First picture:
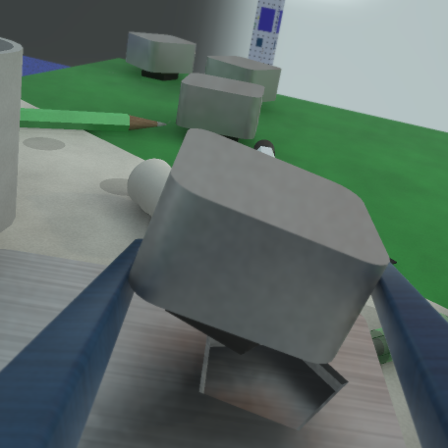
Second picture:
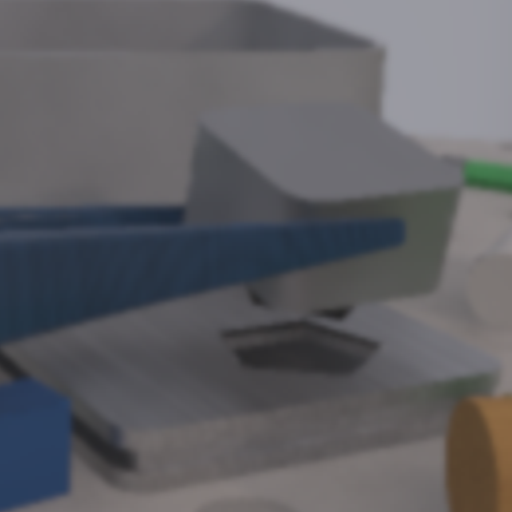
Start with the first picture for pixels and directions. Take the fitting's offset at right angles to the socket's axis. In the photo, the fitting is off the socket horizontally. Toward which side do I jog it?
The right side
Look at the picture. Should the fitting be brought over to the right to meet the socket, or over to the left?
right
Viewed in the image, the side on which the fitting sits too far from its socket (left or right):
Left
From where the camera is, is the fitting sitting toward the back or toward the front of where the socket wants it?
back
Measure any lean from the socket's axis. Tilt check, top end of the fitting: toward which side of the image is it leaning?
Right
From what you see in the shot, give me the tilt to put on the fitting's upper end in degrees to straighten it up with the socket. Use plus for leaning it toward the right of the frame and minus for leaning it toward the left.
-13°
